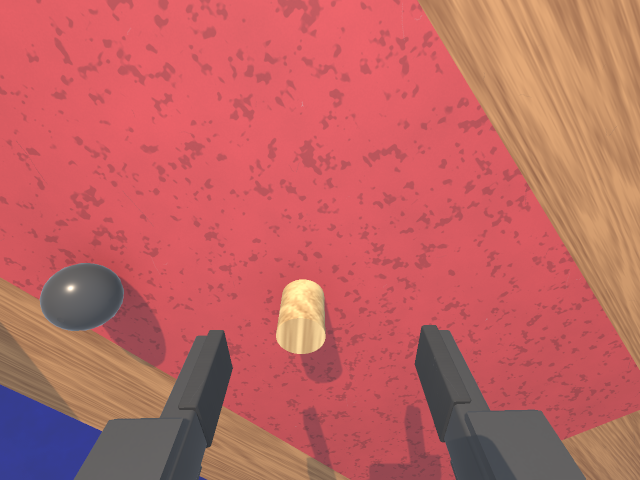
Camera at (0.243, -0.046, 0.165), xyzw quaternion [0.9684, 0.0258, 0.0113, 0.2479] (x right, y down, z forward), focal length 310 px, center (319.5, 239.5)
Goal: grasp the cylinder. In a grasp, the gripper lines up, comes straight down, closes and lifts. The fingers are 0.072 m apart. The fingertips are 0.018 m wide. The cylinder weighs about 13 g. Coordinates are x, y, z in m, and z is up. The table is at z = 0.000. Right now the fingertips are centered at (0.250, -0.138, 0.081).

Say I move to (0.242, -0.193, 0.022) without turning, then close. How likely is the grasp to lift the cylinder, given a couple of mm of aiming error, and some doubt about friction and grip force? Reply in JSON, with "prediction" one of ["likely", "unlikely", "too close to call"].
{"prediction": "likely"}

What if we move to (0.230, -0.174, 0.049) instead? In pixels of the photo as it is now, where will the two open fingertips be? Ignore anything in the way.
(210, 348) and (347, 345)

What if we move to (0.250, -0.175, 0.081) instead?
(236, 408) and (400, 404)

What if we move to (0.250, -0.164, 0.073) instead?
(238, 377) and (400, 374)

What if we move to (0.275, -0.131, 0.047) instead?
(297, 283) and (451, 279)
